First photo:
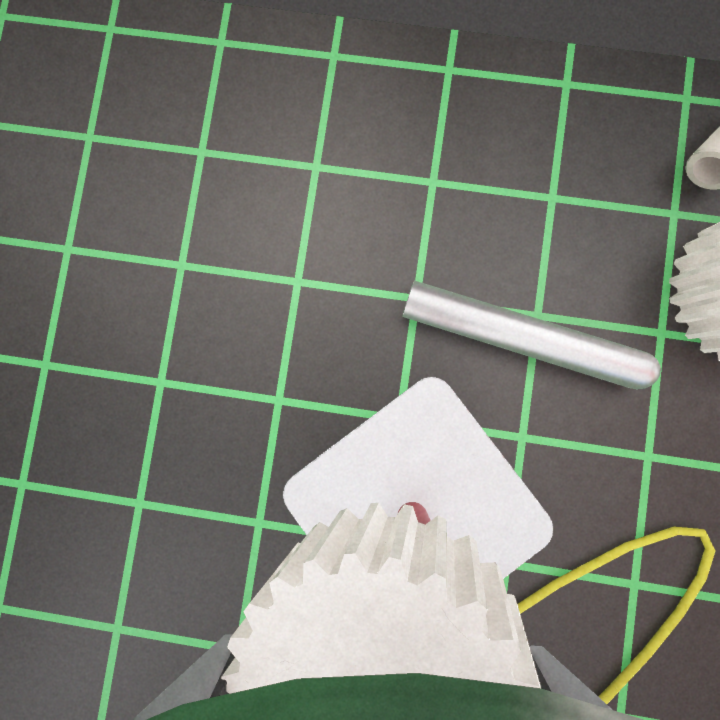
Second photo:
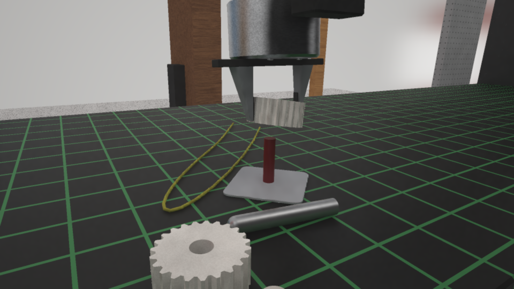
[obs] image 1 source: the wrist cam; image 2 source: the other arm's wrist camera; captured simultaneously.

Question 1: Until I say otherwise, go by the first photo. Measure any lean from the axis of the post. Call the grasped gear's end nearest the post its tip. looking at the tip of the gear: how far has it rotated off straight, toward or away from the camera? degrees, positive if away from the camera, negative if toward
-2°
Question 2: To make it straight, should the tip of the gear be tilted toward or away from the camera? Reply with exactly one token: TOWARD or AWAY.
AWAY
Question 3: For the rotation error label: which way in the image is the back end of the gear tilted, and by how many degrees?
Left, 11°
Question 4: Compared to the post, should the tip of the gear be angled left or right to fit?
Left.
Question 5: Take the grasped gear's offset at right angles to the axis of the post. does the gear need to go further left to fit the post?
no
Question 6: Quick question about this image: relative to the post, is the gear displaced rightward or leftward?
It's displaced leftward.
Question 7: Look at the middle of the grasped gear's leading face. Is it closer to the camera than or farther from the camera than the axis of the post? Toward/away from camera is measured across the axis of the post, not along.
farther
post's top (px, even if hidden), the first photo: (430, 576)
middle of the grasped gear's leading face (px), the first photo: (391, 626)
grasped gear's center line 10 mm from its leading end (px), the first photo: (384, 662)
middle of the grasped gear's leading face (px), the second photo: (274, 124)
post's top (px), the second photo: (269, 138)
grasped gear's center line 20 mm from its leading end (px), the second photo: (276, 102)
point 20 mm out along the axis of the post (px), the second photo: (270, 116)
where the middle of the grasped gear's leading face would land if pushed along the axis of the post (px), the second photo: (273, 135)
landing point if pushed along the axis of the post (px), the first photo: (389, 599)
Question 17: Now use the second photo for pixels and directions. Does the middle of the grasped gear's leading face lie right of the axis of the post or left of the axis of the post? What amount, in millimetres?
right, 3.5 mm
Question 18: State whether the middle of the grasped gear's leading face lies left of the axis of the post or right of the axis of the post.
right
